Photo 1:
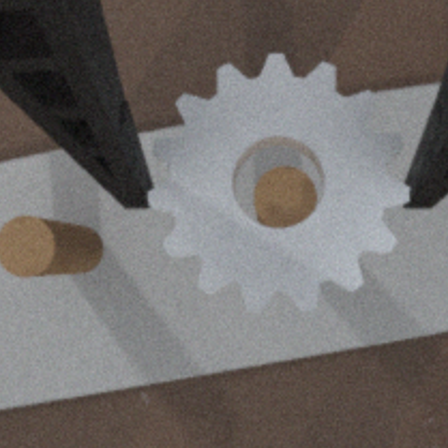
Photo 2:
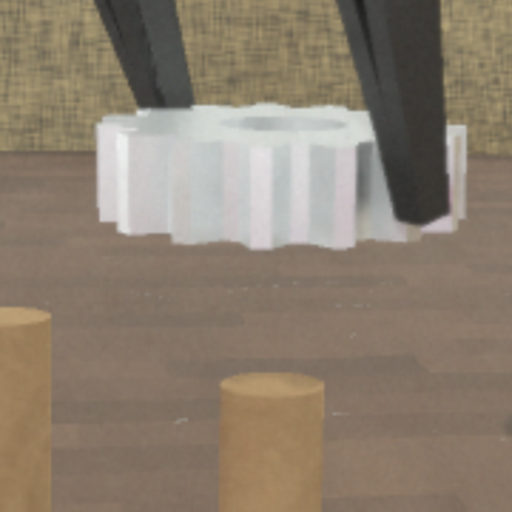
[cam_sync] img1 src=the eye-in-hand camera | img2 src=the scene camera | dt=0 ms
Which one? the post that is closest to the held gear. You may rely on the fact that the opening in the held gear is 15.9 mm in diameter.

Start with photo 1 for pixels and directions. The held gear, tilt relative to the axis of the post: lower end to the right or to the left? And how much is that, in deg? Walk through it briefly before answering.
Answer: Lower end at (278, 188)
10 mm back along its center line: (278, 182)
If it were straight, that would be at (279, 184)
The difference has a component of 0.7 px to the left
At about 5.8 px/mm, that's 0.7 / 5.8 = 0.1 mm
Its top leans asin(0.1 / 10) = 1° that way, so its lower end points to the right
So: 1° right
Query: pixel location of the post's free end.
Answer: (285, 197)
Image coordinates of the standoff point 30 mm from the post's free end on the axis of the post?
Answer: (289, 185)
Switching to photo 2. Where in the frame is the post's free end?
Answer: (272, 384)
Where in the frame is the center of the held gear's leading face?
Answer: (282, 215)
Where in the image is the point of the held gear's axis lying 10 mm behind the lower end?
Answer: (283, 135)
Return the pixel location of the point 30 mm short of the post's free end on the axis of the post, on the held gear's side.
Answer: (276, 149)
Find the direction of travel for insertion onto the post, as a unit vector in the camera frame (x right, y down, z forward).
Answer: [-0.04, 0.99, 0.17]
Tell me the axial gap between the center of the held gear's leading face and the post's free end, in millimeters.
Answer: 22.0
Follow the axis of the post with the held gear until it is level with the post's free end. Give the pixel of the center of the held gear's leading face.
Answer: (279, 387)
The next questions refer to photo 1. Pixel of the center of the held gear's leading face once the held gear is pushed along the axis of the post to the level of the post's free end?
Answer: (277, 197)
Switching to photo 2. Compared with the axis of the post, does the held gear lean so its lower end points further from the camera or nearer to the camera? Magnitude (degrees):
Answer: 1° further
